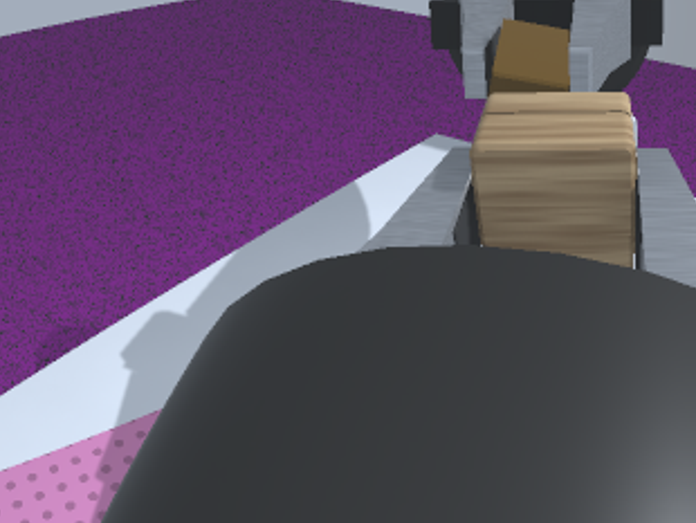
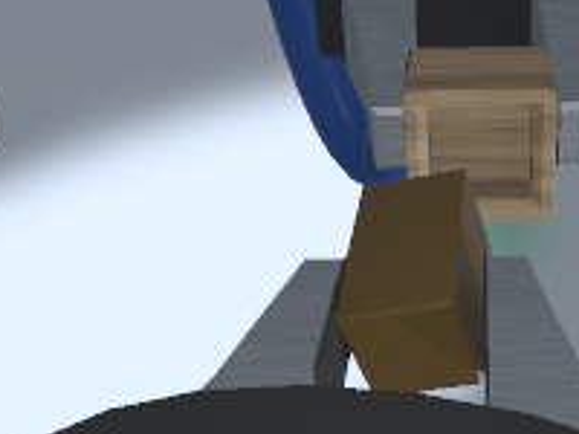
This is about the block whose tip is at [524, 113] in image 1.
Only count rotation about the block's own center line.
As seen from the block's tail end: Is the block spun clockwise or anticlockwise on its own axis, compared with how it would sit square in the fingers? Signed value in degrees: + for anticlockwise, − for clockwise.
13
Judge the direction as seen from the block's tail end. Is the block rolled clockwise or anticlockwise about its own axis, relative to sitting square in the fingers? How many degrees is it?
Anticlockwise, 13°
